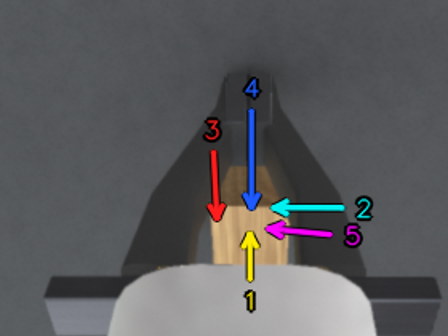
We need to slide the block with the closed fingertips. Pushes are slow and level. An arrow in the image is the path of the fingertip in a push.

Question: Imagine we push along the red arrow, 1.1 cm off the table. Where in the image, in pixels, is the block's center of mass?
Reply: [250, 218]

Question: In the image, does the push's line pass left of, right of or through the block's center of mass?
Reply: Left of it

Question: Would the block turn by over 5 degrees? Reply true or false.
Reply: true
